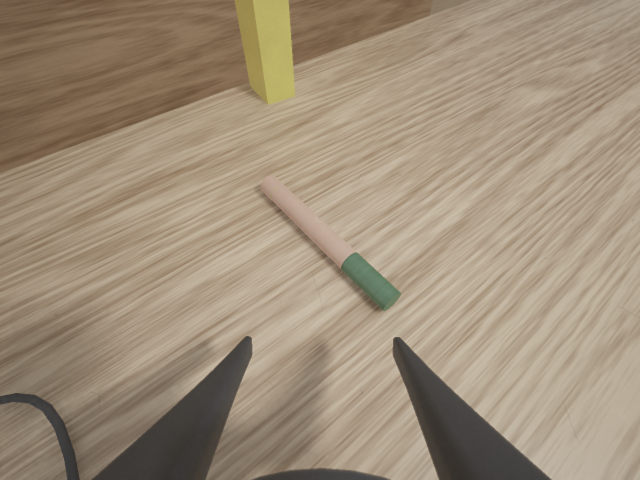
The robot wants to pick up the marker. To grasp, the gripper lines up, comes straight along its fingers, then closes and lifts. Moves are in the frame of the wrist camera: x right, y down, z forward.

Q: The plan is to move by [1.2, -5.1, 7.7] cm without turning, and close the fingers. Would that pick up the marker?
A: No.

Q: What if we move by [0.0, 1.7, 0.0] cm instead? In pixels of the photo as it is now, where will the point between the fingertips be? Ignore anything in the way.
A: [322, 382]

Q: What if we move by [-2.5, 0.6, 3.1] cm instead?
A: [276, 338]

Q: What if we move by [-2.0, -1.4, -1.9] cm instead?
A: [272, 326]
